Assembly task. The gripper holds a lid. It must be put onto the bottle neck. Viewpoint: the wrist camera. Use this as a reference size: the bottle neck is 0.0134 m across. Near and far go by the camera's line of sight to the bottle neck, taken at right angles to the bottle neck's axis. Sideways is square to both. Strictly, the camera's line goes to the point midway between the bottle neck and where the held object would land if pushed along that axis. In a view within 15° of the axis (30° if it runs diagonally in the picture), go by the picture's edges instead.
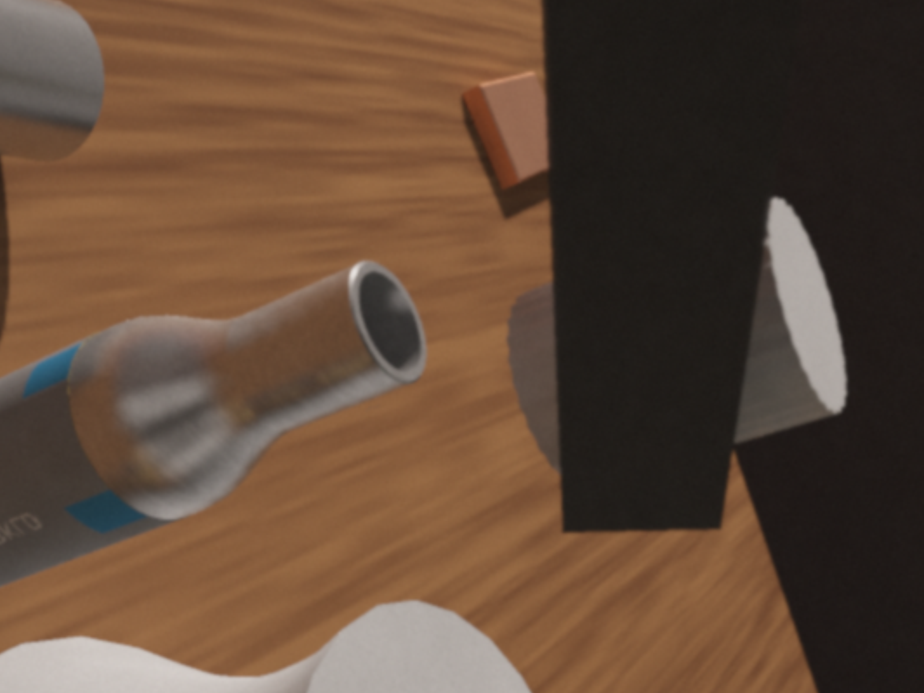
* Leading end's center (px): (558, 390)
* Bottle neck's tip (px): (390, 321)
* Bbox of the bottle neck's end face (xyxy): [351, 260, 427, 383]
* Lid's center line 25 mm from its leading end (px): (800, 309)
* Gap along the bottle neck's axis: 17.1 mm
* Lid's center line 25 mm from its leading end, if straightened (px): (797, 301)
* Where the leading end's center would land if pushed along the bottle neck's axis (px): (416, 442)
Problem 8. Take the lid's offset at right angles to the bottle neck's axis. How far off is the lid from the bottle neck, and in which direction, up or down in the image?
12.4 mm down
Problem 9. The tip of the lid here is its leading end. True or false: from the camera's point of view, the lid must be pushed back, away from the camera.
True
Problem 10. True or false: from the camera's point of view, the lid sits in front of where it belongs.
True
